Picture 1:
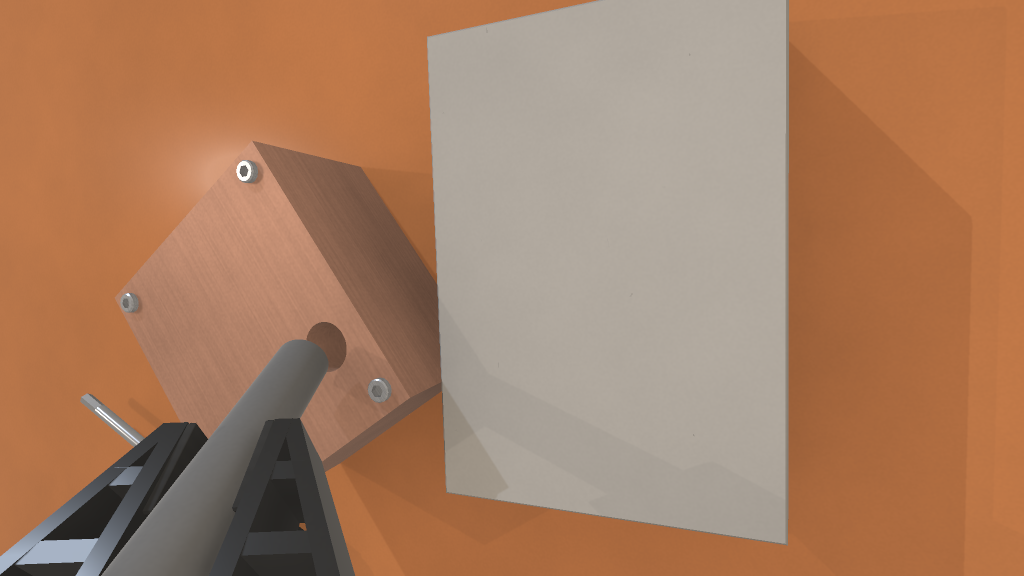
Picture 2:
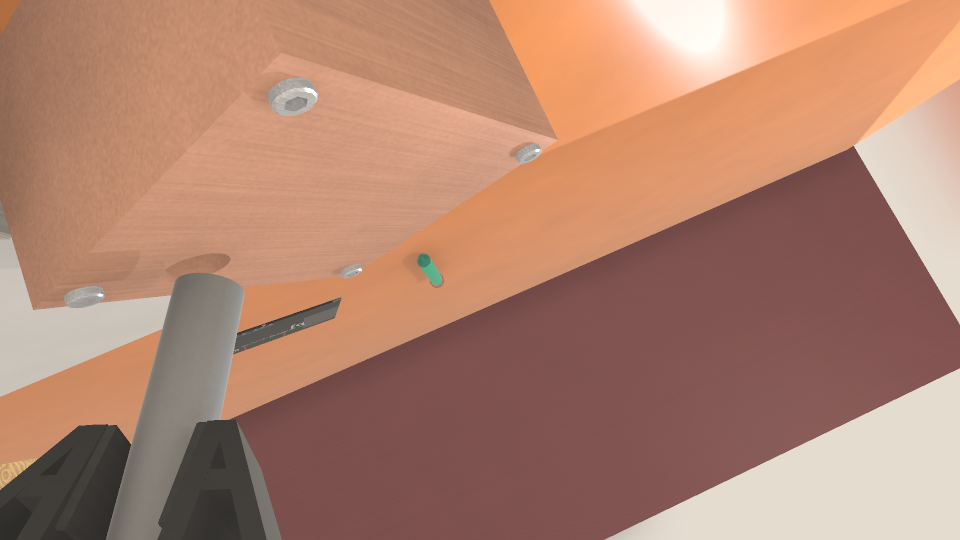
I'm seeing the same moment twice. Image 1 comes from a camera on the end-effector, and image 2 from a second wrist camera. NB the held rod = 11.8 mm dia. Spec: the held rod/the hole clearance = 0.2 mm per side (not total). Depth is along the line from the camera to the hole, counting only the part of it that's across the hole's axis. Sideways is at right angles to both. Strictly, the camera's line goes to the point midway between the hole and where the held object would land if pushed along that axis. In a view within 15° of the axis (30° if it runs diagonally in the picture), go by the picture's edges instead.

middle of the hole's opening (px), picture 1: (325, 347)
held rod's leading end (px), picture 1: (302, 361)
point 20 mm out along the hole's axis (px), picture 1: (257, 364)
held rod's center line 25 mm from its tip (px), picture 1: (255, 432)
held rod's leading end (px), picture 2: (210, 289)
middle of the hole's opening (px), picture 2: (196, 267)
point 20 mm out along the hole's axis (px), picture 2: (231, 366)
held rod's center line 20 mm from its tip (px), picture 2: (185, 395)
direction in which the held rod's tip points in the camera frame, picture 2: [-0.04, -0.86, 0.51]
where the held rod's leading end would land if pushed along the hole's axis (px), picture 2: (200, 261)
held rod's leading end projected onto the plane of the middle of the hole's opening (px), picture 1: (320, 356)

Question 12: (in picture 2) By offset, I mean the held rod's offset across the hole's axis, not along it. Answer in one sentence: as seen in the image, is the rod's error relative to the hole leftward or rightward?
Its error is rightward.

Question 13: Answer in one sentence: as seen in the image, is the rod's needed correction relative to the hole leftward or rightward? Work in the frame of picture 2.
Its needed correction is leftward.

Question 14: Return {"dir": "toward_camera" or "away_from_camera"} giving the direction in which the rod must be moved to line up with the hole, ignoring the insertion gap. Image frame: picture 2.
{"dir": "away_from_camera"}

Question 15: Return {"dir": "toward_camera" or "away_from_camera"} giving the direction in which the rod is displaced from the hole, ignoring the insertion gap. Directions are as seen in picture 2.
{"dir": "toward_camera"}

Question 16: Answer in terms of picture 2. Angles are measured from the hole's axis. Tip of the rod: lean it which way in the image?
Left

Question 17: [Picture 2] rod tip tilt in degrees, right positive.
26.3

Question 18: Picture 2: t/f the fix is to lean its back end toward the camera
false

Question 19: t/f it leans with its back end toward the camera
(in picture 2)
true
